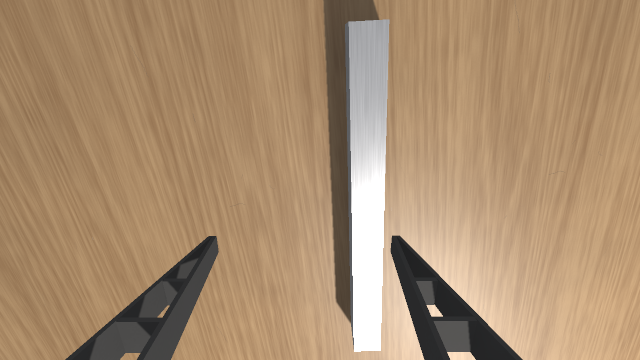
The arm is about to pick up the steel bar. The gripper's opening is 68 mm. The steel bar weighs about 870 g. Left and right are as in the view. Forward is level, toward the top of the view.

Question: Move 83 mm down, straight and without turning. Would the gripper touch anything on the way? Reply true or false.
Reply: true

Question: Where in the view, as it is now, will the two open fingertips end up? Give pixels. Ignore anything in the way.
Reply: [255, 168] and [364, 168]

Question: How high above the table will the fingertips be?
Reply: 9 mm

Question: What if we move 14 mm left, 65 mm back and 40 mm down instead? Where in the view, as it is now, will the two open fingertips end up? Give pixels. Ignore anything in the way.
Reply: [226, 299] and [343, 299]

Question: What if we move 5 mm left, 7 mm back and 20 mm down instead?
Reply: [220, 232] and [369, 231]
